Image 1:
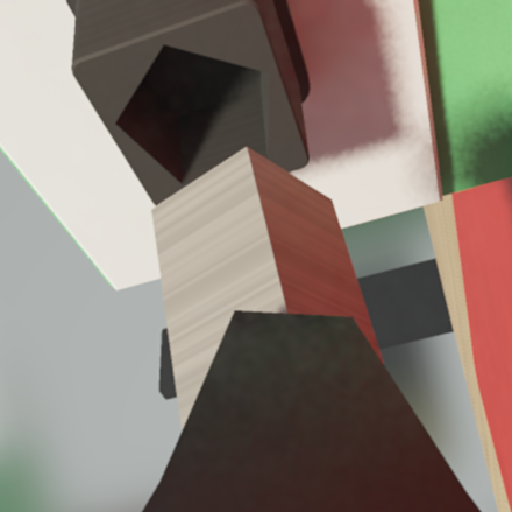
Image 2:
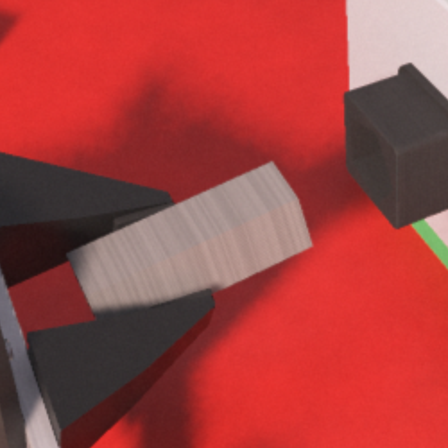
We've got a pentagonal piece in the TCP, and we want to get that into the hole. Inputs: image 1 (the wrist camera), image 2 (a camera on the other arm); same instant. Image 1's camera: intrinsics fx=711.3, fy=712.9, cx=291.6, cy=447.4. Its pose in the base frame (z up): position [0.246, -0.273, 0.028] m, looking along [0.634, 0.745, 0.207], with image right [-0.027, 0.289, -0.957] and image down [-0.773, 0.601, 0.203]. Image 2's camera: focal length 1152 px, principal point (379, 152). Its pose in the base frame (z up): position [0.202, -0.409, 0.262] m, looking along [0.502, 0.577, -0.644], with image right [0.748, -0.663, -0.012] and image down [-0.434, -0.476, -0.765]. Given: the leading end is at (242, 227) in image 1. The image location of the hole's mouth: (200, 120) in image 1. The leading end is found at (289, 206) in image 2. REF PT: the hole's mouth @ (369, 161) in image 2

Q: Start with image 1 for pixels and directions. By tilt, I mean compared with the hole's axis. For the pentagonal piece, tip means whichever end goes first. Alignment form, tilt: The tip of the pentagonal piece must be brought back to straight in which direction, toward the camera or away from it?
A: The tip must be brought back 2° toward the camera.

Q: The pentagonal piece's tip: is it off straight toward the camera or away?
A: Away, by 2°.

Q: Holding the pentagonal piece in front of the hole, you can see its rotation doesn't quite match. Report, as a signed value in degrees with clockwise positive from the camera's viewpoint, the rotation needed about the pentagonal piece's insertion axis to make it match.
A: -22 degrees

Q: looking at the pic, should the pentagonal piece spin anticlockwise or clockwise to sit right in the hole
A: anticlockwise

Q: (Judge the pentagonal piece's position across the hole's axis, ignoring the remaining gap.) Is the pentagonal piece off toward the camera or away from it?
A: toward

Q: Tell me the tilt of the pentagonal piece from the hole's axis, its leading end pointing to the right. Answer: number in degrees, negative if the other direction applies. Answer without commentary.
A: -6

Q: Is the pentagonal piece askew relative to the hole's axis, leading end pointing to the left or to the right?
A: left

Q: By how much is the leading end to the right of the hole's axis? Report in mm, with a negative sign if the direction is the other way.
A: 5.4

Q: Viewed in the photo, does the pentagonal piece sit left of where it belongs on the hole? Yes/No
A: No

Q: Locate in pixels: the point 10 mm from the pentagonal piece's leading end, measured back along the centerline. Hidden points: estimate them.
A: (254, 279)

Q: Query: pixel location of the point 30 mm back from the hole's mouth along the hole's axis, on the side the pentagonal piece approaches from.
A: (207, 265)

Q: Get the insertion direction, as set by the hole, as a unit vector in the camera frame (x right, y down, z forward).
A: [-0.09, -0.89, 0.45]

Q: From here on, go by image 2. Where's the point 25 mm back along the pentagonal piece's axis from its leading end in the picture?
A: (205, 244)

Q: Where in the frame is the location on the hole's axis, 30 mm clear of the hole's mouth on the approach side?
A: (270, 197)

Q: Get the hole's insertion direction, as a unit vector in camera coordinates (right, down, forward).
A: [0.88, -0.32, 0.36]

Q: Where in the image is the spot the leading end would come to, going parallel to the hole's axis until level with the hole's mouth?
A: (370, 176)

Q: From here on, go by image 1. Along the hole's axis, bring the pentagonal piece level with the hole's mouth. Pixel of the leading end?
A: (233, 110)
